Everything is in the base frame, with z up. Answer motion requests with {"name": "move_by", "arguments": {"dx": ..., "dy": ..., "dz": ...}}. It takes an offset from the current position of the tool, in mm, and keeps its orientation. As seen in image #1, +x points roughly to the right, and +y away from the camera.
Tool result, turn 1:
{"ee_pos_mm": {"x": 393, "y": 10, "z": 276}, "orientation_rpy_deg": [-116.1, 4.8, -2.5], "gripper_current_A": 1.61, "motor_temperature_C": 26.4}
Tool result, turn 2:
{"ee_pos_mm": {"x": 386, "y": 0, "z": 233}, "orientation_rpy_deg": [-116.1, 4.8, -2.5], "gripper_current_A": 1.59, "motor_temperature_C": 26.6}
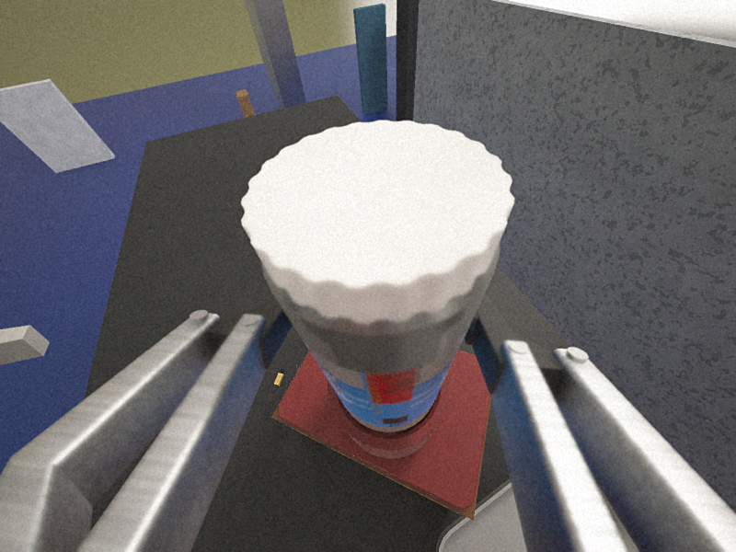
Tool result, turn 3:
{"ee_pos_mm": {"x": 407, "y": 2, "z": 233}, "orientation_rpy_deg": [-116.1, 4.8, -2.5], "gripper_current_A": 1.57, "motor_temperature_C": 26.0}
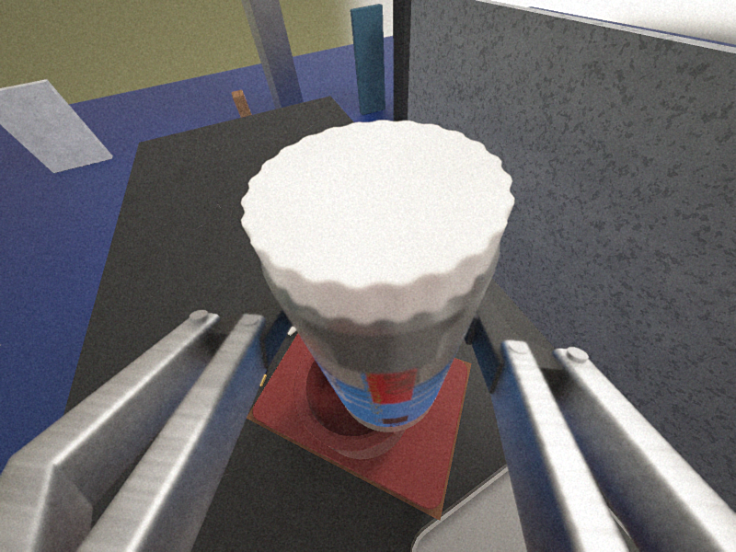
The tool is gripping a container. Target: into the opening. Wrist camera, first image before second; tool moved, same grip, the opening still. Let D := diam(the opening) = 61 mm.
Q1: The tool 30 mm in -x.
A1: {"name": "move_by", "arguments": {"dx": -30, "dy": 0, "dz": 0}}
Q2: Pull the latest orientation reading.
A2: [-116.1, 4.8, -2.5]
